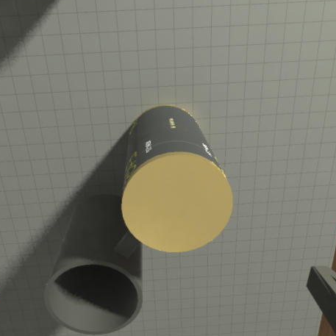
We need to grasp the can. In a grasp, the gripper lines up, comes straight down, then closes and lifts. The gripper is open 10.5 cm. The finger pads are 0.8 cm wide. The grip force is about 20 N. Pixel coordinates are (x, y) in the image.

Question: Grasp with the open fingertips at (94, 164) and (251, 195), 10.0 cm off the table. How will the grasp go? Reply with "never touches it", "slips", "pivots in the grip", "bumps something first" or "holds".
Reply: holds
